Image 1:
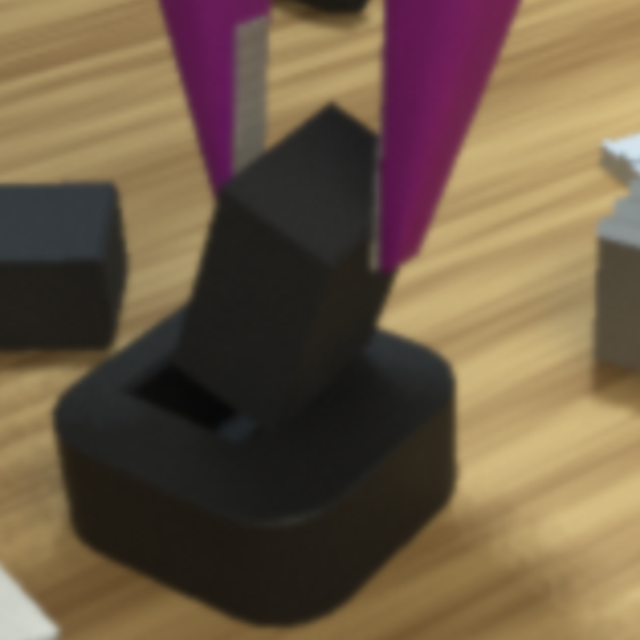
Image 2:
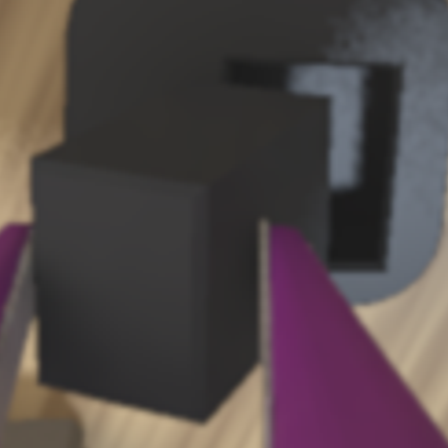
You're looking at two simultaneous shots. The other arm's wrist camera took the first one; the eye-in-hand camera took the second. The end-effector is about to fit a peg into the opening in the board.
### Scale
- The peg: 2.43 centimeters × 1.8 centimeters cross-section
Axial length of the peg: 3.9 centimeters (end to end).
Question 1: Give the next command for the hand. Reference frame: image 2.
Swing the peg's rear end 21° right and 6° to the far side, pivoting on its tip. Roll it 2° clockwise, as seen from its rear end. Move the peg 5.8 mm right. Then slide it straight in.
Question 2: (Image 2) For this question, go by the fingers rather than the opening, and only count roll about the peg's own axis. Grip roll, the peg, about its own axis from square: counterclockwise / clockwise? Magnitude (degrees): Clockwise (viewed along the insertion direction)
1° clockwise
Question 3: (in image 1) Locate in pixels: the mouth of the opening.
[241, 366]
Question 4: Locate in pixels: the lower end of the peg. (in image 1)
[272, 356]
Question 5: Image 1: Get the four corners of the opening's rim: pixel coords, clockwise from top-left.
[126, 388], [245, 302], [350, 344], [236, 436]
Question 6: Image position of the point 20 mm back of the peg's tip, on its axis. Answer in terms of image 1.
[302, 268]
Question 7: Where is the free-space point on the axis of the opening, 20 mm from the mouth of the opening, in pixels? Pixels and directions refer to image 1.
[229, 252]
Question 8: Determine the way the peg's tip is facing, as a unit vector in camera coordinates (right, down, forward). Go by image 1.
[-0.34, 0.60, 0.73]
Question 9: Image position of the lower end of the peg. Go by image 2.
[260, 182]
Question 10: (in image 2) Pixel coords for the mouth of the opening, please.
[306, 169]
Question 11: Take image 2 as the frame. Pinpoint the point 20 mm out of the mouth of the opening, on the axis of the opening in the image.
[317, 233]
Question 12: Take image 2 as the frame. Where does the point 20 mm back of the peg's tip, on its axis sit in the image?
[194, 234]
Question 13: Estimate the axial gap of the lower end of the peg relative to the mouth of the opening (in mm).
3.7
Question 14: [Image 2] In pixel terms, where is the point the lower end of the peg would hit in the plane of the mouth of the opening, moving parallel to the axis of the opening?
[260, 171]
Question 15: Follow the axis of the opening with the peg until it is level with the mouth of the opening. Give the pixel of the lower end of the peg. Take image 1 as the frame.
[274, 377]
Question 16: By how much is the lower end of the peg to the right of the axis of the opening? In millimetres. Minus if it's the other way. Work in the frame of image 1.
4.6
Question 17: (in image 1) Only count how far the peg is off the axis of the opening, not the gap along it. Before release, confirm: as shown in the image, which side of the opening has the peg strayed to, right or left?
Right
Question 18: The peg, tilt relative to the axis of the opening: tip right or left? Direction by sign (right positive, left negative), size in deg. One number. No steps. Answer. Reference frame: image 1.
-14
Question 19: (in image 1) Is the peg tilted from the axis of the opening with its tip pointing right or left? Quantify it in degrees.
14° left
